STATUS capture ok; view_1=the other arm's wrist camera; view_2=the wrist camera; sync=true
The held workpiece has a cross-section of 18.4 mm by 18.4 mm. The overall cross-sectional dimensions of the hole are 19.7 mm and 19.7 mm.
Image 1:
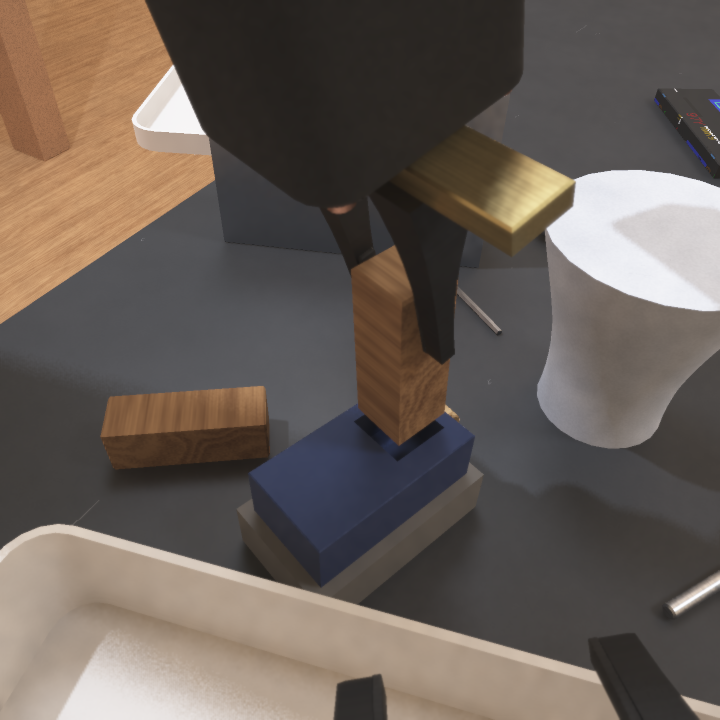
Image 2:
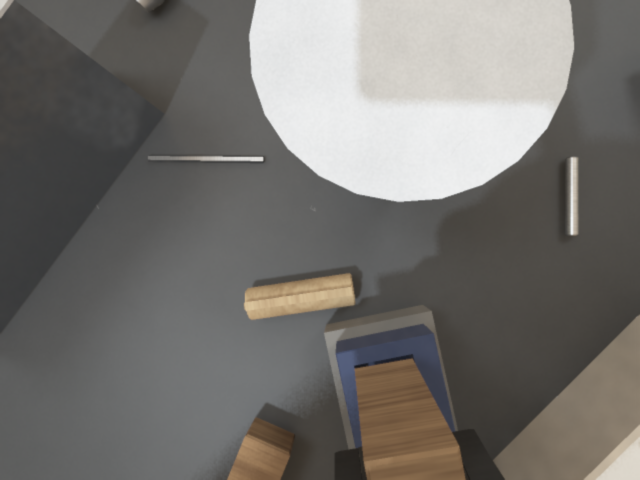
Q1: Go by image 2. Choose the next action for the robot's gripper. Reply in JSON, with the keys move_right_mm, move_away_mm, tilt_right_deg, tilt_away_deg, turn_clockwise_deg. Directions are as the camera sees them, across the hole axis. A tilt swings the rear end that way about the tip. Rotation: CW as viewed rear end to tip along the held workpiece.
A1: {"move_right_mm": 0.5, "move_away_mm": 1.1, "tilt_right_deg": 0, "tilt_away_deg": -4, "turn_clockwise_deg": -1}
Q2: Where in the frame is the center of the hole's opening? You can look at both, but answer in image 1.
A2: (398, 424)
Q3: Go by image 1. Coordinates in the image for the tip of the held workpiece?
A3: (401, 412)
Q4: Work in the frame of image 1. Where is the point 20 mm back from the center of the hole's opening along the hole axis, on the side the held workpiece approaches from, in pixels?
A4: (403, 379)
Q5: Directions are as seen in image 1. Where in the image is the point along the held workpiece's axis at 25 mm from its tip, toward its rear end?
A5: (402, 355)
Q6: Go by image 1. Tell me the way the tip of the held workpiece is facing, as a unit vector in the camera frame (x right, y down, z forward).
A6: [0.03, 0.68, 0.73]
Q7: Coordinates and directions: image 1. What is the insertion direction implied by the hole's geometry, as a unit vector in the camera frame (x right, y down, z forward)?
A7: [-0.02, 0.71, 0.71]
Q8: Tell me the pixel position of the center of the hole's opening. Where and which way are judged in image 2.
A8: (389, 389)
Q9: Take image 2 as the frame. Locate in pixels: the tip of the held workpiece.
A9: (388, 391)
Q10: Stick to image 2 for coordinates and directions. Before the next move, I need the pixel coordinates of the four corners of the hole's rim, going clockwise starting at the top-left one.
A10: (353, 365), (412, 353), (426, 413), (366, 425)
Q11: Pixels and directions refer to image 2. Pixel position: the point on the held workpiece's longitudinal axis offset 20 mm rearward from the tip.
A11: (396, 419)
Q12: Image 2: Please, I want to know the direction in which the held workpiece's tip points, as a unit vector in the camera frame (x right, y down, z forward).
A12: [0.05, -0.04, 1.00]
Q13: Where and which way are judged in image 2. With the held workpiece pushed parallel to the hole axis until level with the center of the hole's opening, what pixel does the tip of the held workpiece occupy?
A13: (387, 386)
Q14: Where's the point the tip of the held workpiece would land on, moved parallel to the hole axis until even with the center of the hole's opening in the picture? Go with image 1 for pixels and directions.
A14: (400, 421)
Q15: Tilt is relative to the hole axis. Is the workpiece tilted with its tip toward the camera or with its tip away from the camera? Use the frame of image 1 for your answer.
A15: It's tilted 3° with its tip away from the camera.
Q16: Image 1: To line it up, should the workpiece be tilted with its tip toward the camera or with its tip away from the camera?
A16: Tilt it 3° with its tip toward the camera.
